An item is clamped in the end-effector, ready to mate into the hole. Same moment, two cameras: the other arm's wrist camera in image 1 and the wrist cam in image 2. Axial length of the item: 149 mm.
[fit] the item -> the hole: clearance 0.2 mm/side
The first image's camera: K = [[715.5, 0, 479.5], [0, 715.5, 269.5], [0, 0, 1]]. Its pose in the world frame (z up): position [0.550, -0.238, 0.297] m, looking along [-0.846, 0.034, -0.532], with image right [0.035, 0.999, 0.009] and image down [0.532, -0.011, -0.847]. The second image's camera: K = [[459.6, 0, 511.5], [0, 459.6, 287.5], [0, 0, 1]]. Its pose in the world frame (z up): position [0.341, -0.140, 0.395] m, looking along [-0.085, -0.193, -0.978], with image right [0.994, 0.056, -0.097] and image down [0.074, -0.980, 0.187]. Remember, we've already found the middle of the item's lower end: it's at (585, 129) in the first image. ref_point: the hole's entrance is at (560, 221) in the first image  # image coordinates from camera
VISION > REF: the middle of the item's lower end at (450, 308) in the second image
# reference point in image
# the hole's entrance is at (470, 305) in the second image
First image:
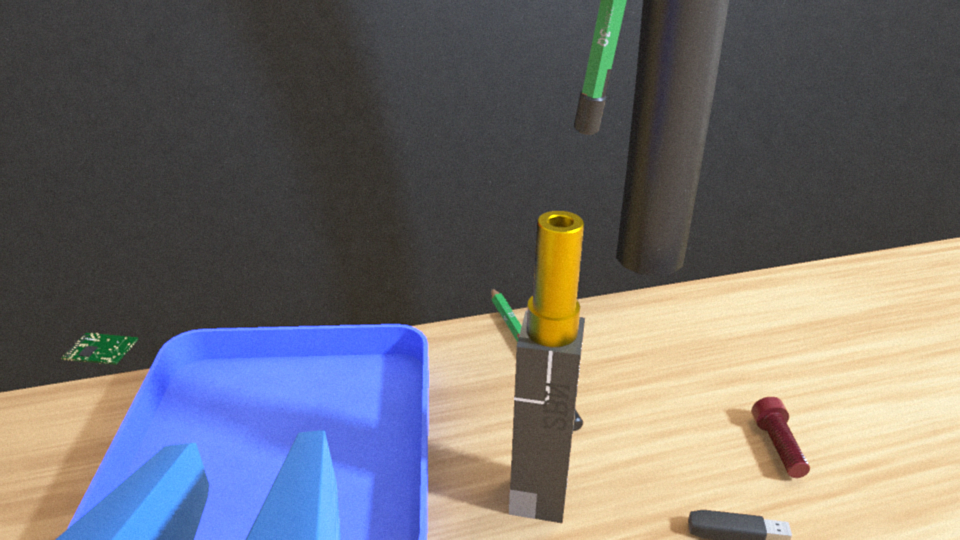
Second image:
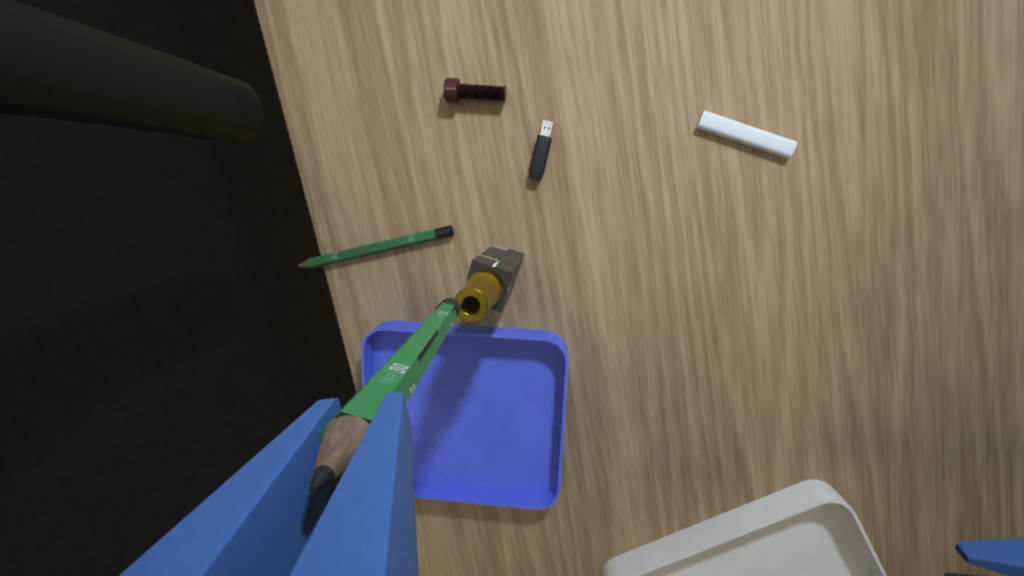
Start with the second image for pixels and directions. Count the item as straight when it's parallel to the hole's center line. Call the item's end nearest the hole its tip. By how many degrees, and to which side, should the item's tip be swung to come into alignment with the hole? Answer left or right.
7 degrees, right

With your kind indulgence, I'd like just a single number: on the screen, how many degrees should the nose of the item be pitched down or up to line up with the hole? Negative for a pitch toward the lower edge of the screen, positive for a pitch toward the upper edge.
+5°

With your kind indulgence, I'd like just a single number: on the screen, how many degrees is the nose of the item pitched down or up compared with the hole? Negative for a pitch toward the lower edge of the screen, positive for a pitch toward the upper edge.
-5°

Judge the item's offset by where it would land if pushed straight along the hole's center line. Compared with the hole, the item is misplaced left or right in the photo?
Left

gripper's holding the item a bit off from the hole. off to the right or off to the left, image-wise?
to the left

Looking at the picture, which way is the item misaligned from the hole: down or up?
Up

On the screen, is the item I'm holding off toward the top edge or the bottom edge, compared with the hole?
top
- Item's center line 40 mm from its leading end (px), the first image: (608, 23)
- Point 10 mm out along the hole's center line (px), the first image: (562, 198)
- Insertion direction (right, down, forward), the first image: [-0.01, 0.85, 0.53]
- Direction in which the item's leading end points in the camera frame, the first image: [-0.10, 0.78, 0.62]
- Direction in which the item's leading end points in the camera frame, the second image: [-0.02, -0.11, 0.99]
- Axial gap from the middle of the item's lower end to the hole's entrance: 37.2 mm
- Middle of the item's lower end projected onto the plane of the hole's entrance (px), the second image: (466, 291)
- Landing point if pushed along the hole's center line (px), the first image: (577, 218)
